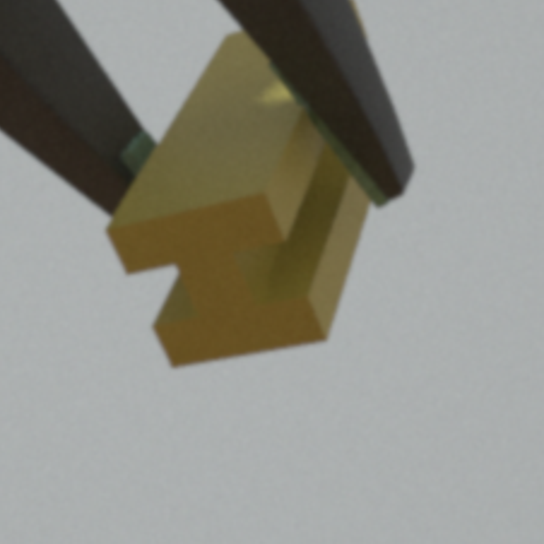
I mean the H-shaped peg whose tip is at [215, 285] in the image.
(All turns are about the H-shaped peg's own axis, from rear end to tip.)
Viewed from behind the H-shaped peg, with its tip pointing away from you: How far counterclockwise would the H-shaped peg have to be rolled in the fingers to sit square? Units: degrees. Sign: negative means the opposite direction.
-17
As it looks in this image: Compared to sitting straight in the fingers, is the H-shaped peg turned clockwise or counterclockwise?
Clockwise
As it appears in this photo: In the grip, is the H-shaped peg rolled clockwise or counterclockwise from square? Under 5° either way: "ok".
Clockwise
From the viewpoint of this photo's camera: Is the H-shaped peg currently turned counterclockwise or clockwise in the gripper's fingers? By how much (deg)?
Clockwise, 17°
